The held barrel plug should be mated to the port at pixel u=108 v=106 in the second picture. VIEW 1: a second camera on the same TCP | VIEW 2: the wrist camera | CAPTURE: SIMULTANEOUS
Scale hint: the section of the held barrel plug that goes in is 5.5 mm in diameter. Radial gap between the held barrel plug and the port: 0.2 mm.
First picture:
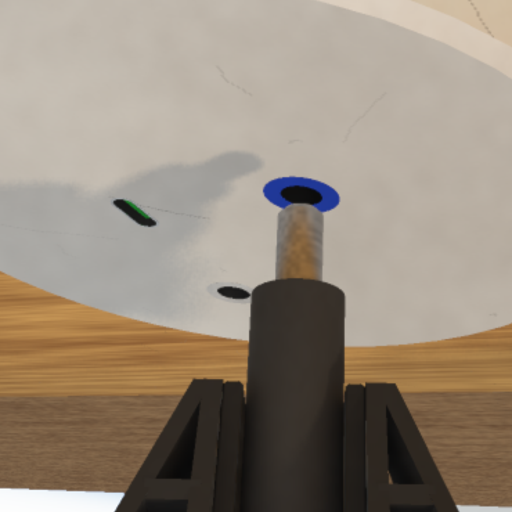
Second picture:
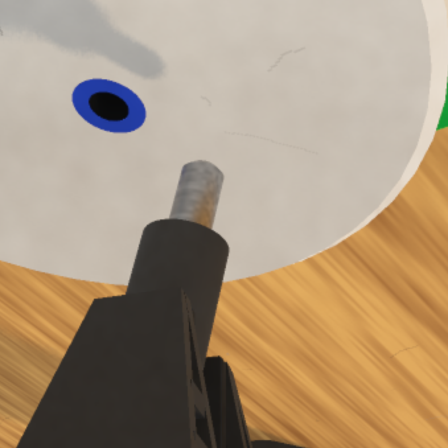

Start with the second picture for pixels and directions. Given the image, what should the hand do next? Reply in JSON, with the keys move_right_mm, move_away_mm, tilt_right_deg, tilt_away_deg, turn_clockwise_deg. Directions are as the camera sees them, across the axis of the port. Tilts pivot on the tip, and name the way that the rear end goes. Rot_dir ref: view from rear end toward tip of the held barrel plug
{"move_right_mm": -14.6, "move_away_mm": 6.9, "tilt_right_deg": -3, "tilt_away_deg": -5, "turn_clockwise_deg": 0}
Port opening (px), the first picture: (301, 195)
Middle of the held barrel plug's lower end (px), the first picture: (300, 210)
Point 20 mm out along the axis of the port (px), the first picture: (282, 331)
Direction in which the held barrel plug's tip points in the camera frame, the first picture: [0.02, -0.90, 0.43]
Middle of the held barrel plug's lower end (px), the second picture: (204, 168)
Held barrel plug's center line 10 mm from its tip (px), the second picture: (187, 235)
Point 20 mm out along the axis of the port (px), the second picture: (63, 219)
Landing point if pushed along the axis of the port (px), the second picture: (221, 111)
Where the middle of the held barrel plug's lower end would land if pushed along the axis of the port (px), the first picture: (311, 136)
